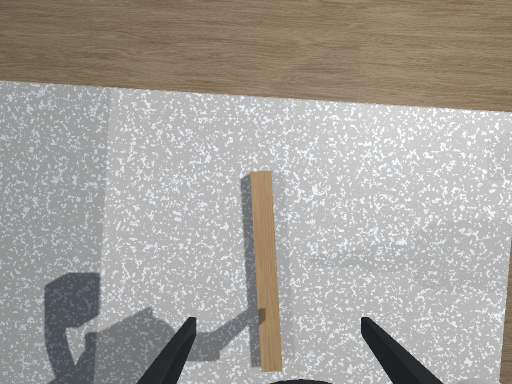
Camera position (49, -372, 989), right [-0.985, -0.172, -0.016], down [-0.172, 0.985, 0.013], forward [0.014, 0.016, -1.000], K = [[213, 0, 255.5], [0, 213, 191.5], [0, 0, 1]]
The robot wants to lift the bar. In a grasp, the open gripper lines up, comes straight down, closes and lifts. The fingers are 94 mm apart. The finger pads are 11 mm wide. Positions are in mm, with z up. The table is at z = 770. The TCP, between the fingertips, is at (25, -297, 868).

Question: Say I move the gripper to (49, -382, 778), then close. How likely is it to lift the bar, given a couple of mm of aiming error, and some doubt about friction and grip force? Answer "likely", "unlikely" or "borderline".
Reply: likely
